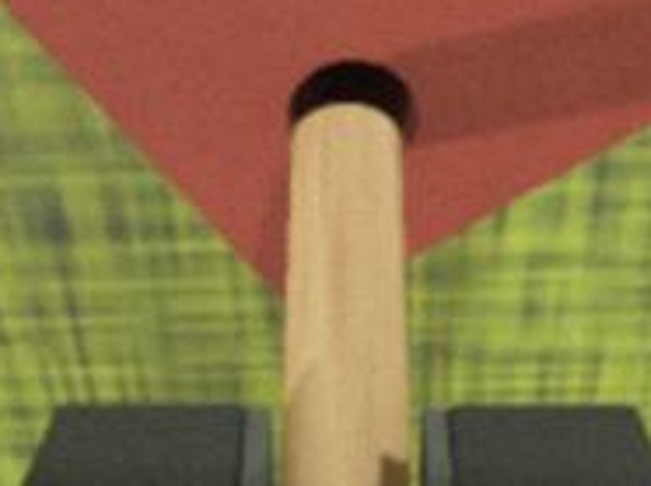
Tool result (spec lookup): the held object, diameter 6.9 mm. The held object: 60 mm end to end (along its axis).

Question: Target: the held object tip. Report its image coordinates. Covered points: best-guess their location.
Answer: [346, 136]
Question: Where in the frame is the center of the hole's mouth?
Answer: [352, 119]
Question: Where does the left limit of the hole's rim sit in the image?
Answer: [286, 119]
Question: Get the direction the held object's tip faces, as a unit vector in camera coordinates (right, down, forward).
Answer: [0.00, -0.84, 0.54]
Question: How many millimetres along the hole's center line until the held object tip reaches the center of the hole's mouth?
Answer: 2 mm
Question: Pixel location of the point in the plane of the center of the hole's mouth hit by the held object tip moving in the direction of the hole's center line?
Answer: [346, 121]
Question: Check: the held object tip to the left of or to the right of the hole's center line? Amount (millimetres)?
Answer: 0 mm
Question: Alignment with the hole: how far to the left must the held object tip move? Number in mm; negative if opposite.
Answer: 0
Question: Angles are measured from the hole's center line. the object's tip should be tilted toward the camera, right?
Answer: no
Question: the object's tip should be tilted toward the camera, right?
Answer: no
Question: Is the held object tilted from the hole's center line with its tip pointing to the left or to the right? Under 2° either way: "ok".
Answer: ok
